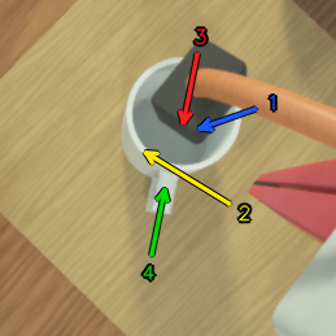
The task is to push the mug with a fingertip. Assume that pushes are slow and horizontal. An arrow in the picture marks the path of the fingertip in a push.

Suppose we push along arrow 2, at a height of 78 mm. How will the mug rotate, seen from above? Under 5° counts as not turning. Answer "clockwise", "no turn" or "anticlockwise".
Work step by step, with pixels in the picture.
The push goes from (229, 203) to (145, 152).
In the picture, it goes mostly left.
The center of mass is at (171, 134). Projected to the push's height, it's at (179, 126).
The push's line passes below the center of mass.
Pushing left, below the center of mass, turns it clockwise.
Answer: clockwise
